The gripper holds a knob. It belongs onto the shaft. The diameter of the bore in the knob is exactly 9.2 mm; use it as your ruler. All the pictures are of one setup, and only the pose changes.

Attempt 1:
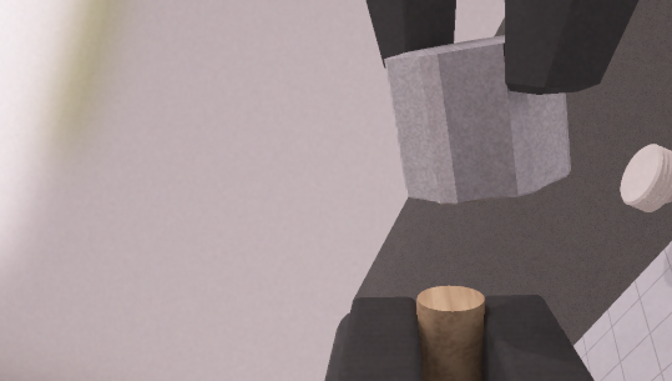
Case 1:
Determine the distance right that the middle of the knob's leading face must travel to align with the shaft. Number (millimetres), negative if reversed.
-4.2
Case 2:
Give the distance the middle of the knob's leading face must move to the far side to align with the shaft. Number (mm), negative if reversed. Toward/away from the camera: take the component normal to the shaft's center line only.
1.3
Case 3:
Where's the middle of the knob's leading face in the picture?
(487, 181)
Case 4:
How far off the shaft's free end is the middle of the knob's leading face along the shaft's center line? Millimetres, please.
15.9 mm

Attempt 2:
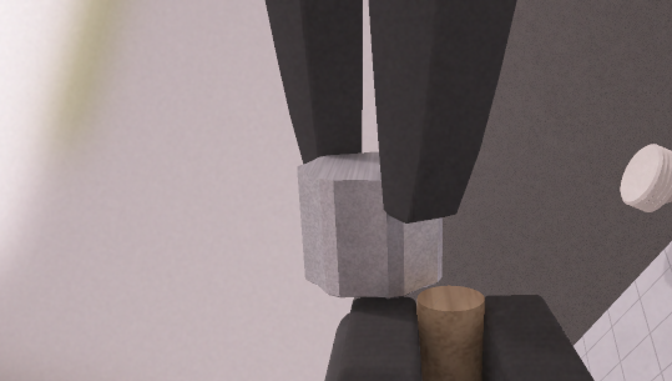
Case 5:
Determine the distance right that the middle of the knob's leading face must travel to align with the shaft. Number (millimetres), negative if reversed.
10.5
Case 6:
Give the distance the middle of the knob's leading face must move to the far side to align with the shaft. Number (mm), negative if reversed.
-8.8
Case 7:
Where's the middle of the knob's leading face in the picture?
(374, 274)
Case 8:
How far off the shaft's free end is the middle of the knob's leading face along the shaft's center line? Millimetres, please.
0.2 mm

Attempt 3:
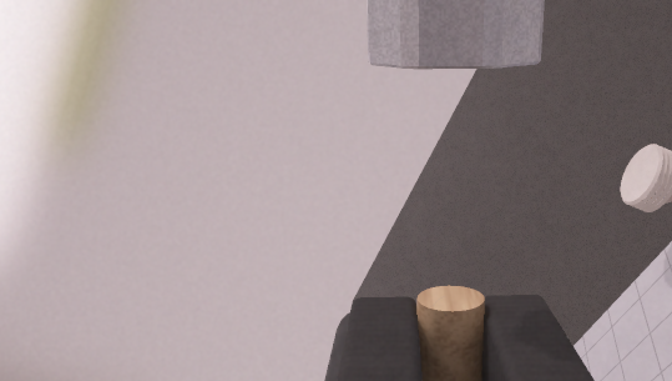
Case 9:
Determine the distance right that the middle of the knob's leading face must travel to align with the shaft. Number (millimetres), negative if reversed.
0.0
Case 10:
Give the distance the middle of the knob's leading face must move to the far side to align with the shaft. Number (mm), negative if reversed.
0.0
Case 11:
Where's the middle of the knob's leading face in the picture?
(453, 63)
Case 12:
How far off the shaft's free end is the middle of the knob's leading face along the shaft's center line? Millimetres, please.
29.3 mm

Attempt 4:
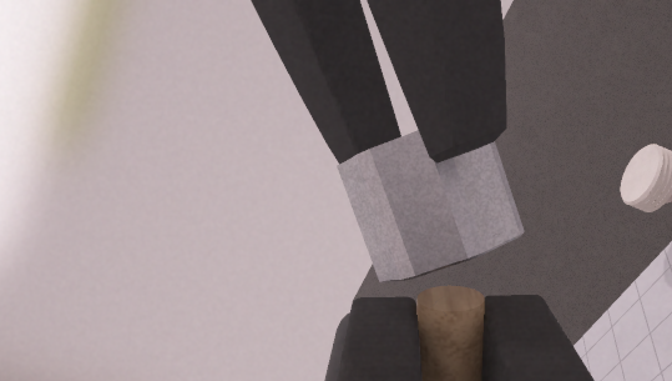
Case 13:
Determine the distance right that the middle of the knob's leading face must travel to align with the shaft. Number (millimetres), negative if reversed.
-0.1
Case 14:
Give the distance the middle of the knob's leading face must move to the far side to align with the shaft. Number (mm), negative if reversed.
0.0
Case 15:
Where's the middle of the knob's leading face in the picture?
(451, 257)
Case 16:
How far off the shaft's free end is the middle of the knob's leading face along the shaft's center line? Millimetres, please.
5.7 mm
